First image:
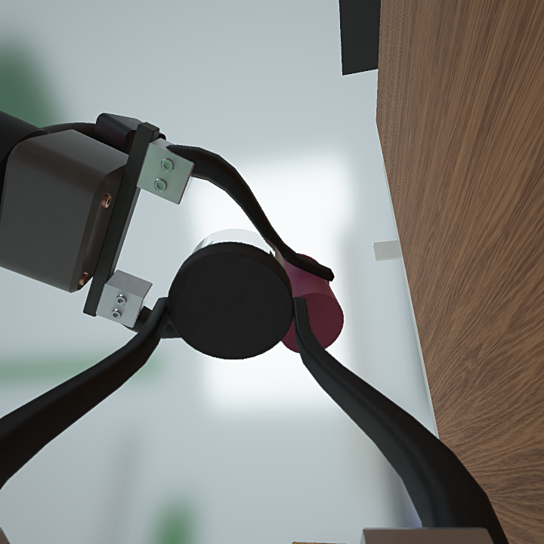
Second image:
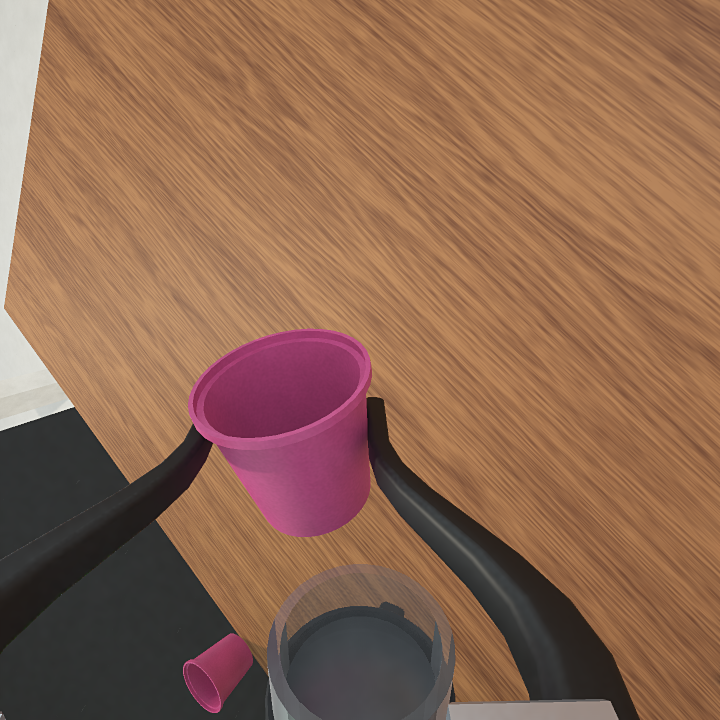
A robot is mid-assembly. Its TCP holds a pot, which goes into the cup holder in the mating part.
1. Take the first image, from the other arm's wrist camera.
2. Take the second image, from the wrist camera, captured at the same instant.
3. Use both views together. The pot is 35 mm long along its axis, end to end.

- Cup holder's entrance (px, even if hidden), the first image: [237, 274]
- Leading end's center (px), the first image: [311, 324]
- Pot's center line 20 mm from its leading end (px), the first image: [298, 303]
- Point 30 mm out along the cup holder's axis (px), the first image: [243, 242]
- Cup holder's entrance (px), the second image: [361, 639]
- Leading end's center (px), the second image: [316, 489]
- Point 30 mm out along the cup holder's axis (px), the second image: [363, 517]
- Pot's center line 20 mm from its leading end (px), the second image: [296, 429]
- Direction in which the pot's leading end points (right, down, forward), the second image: [0.17, 0.82, 0.55]
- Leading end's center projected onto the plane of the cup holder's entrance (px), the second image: [316, 504]
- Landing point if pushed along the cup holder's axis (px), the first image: [312, 331]
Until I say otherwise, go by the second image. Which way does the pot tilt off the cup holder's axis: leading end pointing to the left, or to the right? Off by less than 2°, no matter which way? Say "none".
Right
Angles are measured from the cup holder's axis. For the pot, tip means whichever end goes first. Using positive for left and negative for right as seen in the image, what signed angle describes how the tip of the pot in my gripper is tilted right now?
-11°
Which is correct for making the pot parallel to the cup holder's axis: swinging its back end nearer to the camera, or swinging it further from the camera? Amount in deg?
7° further
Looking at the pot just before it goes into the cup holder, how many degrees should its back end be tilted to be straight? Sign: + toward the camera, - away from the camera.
-7°
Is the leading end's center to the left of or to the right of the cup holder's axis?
Left
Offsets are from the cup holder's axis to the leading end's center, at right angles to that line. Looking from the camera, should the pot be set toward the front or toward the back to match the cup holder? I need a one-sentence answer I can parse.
It should be set toward the front.
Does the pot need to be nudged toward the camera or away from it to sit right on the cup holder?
Toward it
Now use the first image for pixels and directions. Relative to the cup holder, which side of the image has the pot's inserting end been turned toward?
Right
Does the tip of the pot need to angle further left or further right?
Further left
